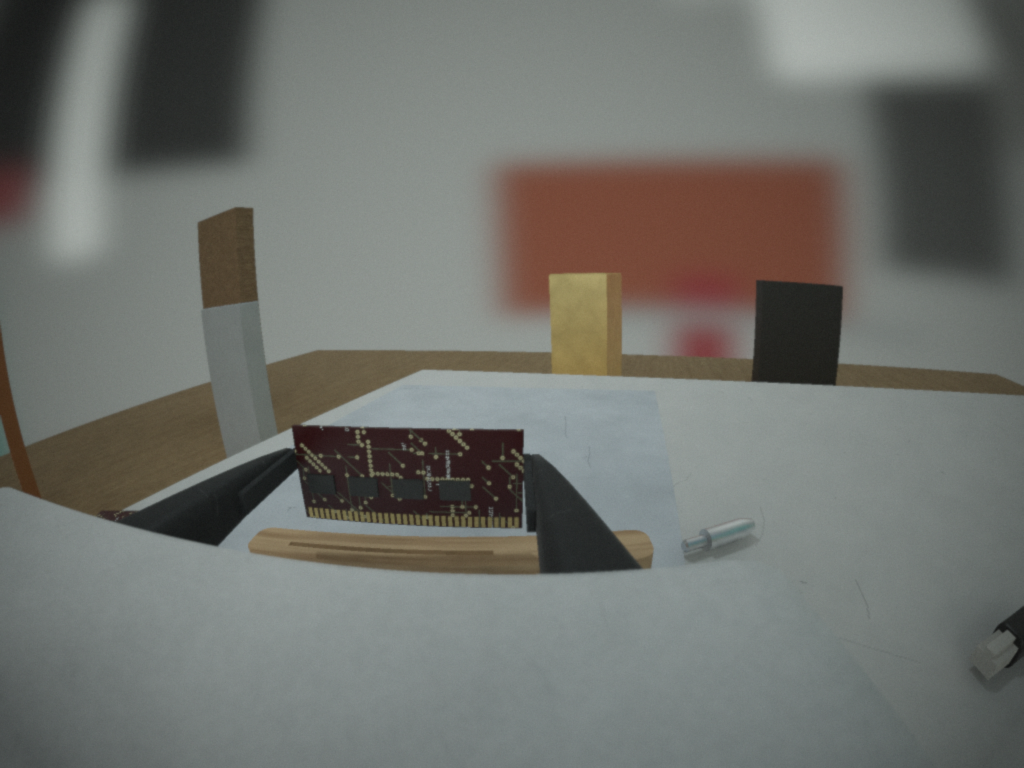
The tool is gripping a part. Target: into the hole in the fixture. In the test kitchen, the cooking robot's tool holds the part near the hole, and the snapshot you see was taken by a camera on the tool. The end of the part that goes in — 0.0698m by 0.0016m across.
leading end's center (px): (409, 524)
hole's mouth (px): (384, 550)
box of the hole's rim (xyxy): [289, 541, 491, 554]
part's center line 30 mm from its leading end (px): (401, 433)
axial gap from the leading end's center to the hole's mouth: 9.6 mm
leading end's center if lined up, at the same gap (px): (378, 525)
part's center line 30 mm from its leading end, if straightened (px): (395, 434)
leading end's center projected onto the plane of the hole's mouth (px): (413, 549)
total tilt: 3 degrees
